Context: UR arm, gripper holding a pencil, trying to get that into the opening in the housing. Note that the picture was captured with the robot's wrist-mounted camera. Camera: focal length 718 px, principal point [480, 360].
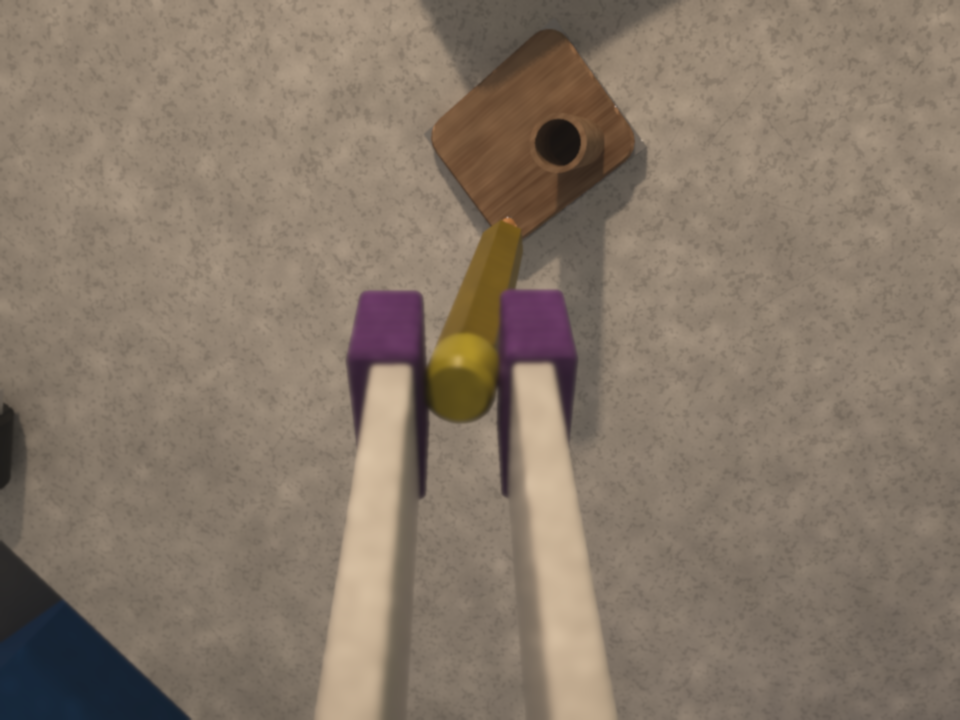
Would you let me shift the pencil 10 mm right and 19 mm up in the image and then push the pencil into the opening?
Not yet. Swing the pencil's rear end 8° left and 7° up in the image, pivoting on its leading end. Then make that move, and guide it straight in.
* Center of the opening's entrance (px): [557, 143]
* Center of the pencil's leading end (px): [510, 218]
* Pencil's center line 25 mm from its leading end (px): [502, 243]
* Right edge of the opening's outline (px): [581, 143]
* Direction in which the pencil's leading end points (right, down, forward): [0.11, -0.42, 0.90]

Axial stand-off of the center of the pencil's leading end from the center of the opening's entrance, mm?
Hard to tell when looking along the axis: roughly 9 to 31 mm. A side view would help.
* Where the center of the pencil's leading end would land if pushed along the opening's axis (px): [521, 212]
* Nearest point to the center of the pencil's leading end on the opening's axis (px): [548, 143]
